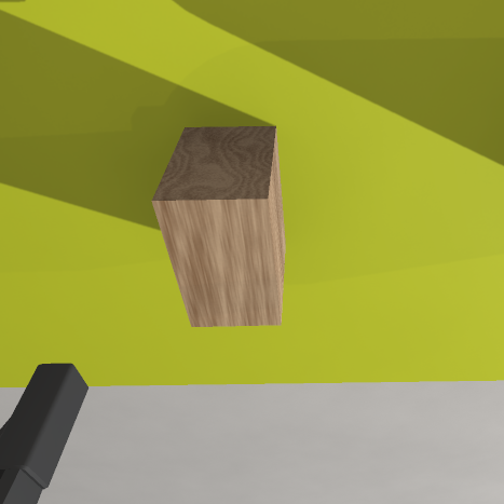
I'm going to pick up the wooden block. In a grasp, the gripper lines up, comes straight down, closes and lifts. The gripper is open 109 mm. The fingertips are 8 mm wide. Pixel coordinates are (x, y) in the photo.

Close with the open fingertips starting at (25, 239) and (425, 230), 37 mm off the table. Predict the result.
It's held firmly, and lifts cleanly.
